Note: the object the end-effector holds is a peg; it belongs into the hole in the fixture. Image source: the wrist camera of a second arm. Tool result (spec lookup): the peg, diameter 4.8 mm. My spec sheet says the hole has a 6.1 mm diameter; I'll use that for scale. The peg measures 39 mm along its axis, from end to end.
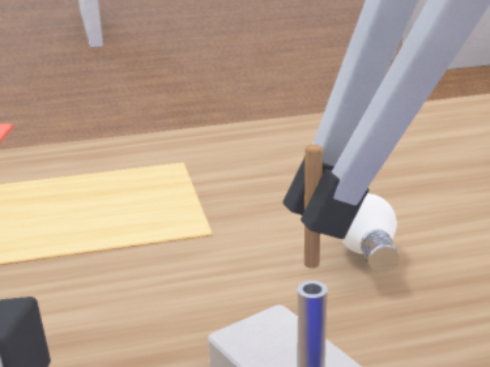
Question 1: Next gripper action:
It's lined up and straight, so slide it straight in.
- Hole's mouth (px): (312, 289)
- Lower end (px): (311, 265)
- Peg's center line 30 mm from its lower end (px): (313, 176)
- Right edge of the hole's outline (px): (322, 289)
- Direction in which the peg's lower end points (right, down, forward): [0.00, 0.85, 0.52]
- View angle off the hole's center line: 56 degrees
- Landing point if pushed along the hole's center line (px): (311, 289)
